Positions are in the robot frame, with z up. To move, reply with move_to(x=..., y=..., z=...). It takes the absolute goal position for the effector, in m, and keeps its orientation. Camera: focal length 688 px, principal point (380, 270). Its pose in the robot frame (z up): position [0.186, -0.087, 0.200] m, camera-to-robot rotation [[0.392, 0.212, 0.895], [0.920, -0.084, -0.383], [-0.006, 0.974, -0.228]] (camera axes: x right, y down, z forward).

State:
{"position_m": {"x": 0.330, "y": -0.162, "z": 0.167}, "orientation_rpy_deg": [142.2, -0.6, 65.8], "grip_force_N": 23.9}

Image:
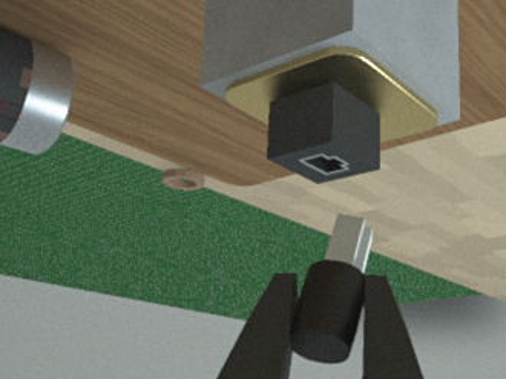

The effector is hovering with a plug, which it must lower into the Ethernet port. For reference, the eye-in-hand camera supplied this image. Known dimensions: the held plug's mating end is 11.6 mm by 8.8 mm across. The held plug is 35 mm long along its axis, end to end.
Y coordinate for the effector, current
-0.162

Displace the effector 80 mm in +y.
move_to(x=0.330, y=-0.082, z=0.167)
